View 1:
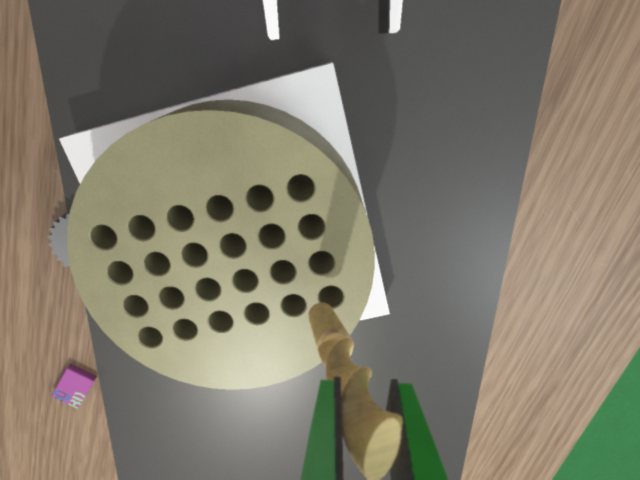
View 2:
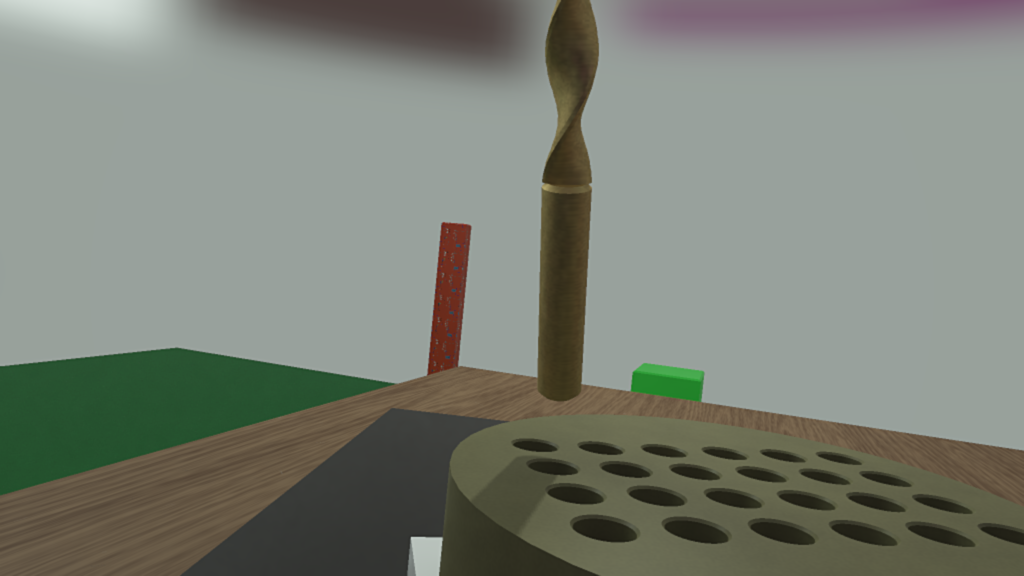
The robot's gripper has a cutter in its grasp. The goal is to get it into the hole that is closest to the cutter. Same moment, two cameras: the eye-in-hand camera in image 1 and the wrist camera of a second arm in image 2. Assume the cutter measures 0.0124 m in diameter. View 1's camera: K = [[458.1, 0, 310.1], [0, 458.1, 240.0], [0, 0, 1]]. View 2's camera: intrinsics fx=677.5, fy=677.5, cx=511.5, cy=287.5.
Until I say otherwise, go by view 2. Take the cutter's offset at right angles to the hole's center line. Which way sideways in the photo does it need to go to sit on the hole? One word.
left
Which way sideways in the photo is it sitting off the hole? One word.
right
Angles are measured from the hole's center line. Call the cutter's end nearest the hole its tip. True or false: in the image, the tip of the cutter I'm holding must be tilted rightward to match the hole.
False
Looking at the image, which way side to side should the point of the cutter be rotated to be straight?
Left
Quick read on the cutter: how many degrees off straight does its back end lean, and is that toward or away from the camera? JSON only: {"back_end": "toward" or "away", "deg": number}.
{"back_end": "toward", "deg": 22}
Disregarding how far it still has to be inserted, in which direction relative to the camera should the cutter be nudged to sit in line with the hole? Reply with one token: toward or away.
toward
